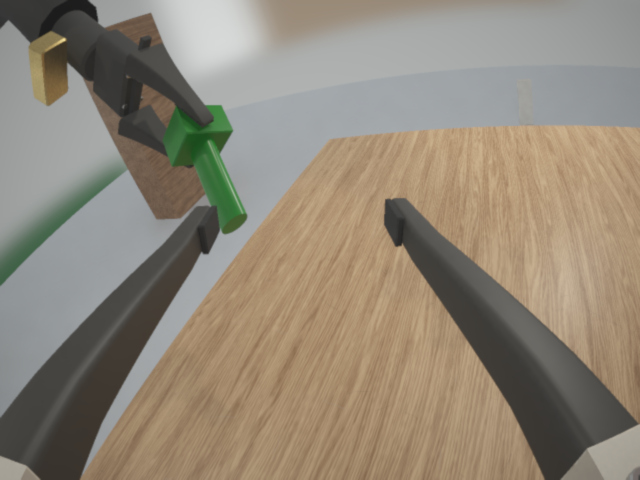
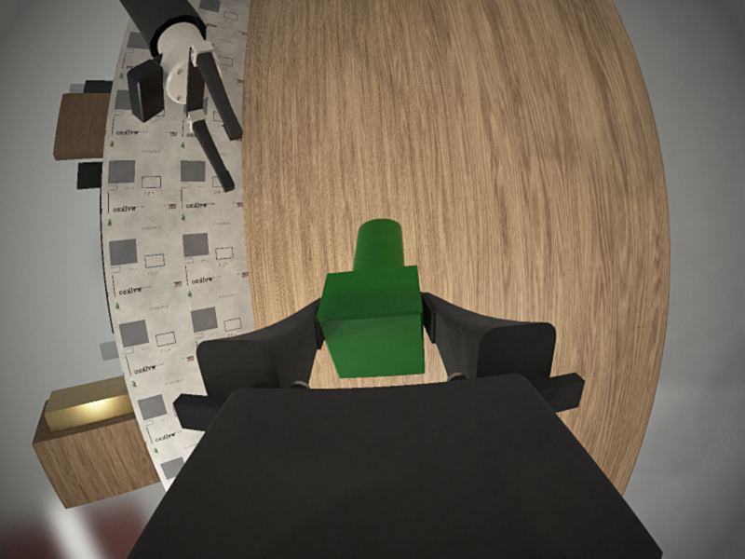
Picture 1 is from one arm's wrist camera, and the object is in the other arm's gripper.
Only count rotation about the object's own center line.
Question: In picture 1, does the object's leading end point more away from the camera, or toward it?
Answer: toward
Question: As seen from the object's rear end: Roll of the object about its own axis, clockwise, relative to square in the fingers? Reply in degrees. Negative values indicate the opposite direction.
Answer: -5.6
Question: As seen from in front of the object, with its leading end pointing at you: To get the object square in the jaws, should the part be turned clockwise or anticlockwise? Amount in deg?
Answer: anticlockwise, 5.6 degrees
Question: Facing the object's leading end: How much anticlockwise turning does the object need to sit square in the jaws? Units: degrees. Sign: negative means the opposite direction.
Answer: 5.6
